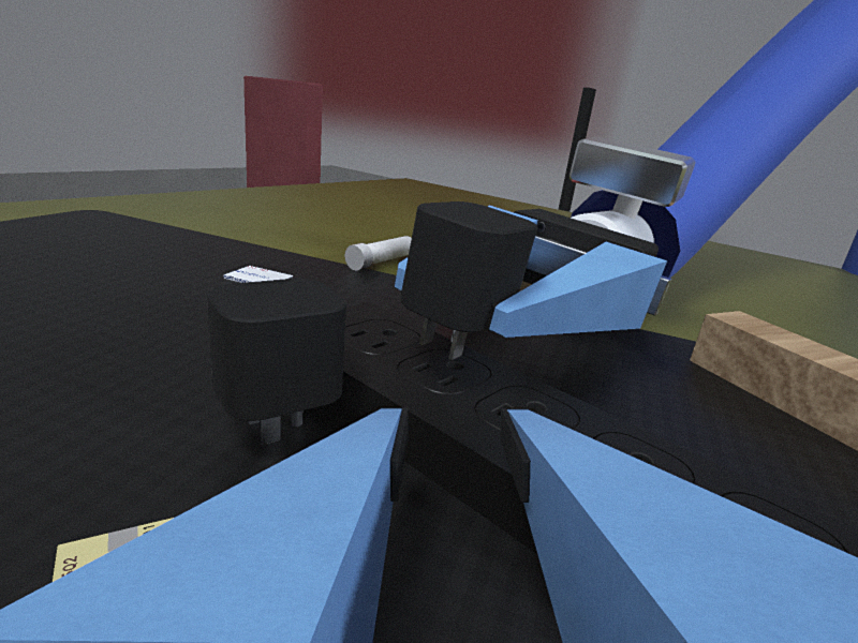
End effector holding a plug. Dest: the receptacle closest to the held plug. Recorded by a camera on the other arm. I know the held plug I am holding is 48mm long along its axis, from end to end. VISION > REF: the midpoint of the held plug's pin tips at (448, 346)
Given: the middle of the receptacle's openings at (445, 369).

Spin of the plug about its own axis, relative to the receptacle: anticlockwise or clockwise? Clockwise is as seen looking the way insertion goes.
anticlockwise
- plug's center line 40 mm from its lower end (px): (473, 239)
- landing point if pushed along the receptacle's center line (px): (444, 369)
